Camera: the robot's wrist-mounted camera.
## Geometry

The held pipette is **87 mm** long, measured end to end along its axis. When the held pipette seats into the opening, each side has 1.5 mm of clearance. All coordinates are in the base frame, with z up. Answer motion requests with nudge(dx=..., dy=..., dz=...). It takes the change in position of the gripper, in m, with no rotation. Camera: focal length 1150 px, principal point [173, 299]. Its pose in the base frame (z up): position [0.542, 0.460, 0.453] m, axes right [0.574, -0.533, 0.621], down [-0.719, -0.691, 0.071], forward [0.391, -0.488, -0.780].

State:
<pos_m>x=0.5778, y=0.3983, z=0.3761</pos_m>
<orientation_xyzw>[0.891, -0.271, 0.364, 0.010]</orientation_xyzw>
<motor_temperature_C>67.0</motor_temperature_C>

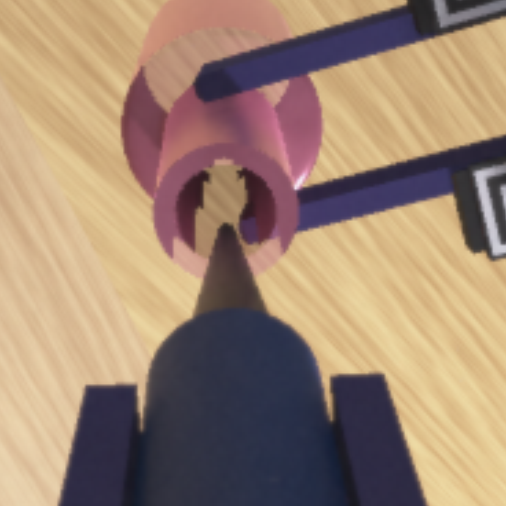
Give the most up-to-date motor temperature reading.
67.0 C

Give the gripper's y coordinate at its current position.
0.3983 m
